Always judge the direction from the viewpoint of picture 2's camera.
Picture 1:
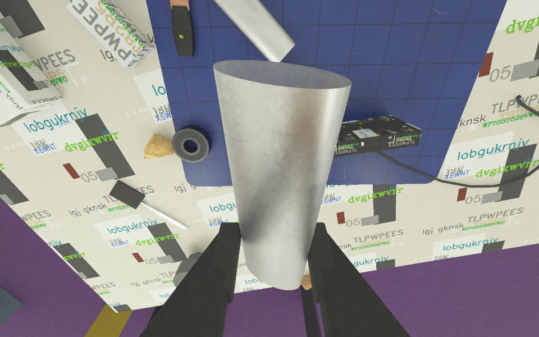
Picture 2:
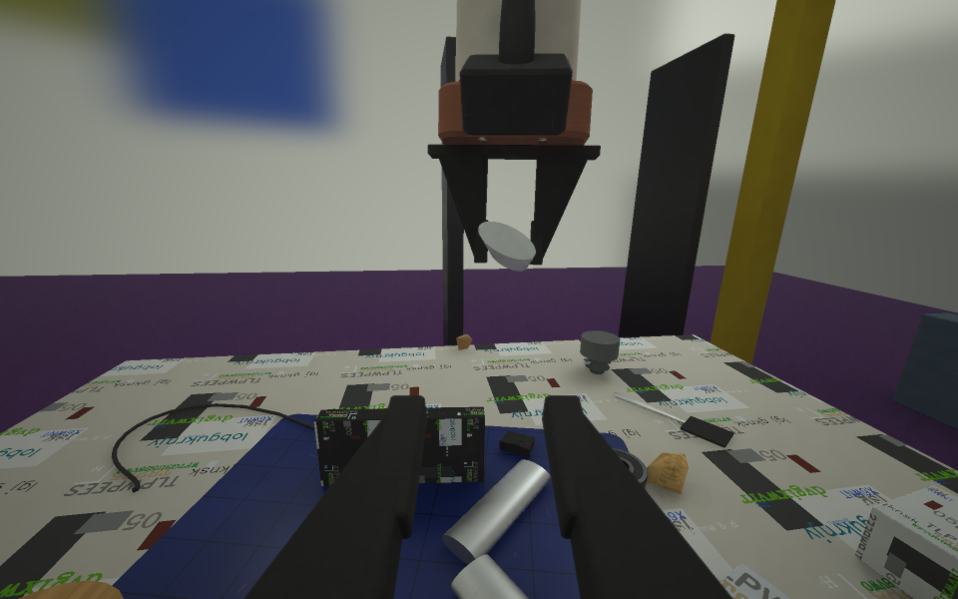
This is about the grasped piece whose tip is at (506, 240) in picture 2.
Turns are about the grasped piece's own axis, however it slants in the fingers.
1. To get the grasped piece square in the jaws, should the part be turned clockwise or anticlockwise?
Anticlockwise
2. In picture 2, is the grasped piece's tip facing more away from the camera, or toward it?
Toward
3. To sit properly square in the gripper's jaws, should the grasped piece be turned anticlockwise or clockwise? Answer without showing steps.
Anticlockwise
